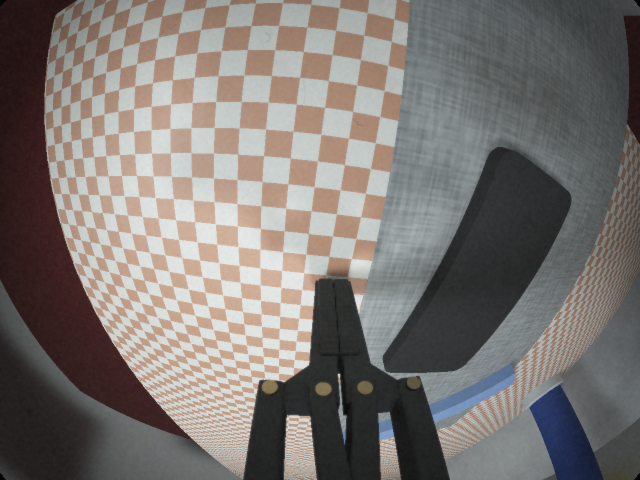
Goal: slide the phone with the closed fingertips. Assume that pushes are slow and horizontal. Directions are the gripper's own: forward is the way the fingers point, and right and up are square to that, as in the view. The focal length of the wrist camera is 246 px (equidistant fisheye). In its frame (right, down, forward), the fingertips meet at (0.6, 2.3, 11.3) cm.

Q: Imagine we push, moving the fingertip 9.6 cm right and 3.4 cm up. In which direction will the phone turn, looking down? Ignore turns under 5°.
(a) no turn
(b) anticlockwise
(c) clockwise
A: c

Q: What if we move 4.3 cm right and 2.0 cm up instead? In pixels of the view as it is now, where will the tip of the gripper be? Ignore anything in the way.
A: (428, 256)

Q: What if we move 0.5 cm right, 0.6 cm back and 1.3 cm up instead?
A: (347, 276)
